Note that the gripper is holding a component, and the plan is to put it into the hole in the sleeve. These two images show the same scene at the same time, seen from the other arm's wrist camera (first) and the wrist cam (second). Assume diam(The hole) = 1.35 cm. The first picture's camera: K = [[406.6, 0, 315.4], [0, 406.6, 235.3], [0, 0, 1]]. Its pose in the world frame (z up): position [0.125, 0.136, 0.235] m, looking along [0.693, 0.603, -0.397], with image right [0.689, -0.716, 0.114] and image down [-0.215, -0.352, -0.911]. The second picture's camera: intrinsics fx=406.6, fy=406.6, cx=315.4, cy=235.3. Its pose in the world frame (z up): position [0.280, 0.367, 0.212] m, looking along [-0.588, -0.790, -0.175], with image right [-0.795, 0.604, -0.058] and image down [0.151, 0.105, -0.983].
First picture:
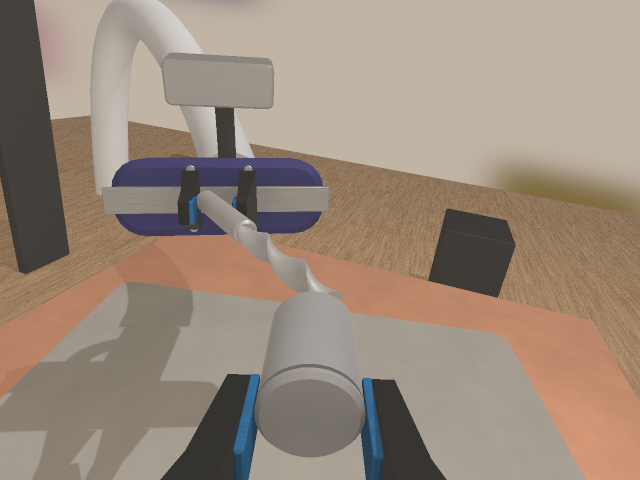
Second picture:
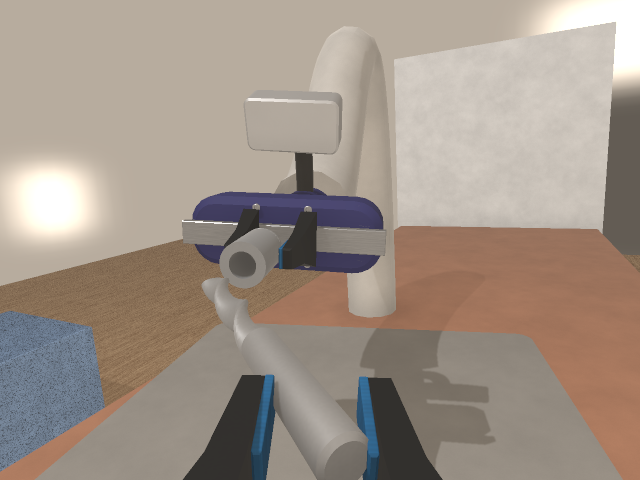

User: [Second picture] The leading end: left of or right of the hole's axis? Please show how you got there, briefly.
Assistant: Leading end at (215, 283), hole at (242, 265)
Gap along the axis ≈ 20.0 mm
Pushed straight in, it lands at (232, 269)
Its miss has a component of 10.4 px left
Scale that way ≈ 2.02 px/mm
Offset = 10.4 / 2.02 = 5.1 mm
=> Left

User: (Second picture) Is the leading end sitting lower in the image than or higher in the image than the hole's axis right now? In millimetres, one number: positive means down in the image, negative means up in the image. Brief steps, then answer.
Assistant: Leading end at (215, 283), hole at (242, 265)
Gap along the axis ≈ 20.0 mm
Pushed straight in, it lands at (232, 269)
Its miss has a component of 4.8 px down in the image
Scale that way ≈ 2.03 px/mm
Offset = 4.8 / 2.03 = 2.4 mm
=> 2.4

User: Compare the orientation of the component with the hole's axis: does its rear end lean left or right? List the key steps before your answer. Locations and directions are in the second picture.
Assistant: Leading end at (215, 283)
50 mm back along its center line: (247, 327)
If it were straight, that would be at (149, 337)
The difference has a component of 85.9 px right
At about 3.0 px/mm, that's 85.9 / 3.0 = 28.6 mm
Its rear end leans asin(28.6 / 50) = 35° that way, so its leading end points left
=> Right
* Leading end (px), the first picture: (329, 299)
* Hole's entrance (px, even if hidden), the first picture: (312, 327)
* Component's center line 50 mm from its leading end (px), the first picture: (259, 243)
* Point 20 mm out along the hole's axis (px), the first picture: (314, 292)
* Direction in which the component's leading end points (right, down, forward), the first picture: [0.56, 0.35, -0.75]
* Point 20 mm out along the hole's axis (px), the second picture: (226, 278)
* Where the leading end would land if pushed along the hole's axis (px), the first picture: (330, 335)
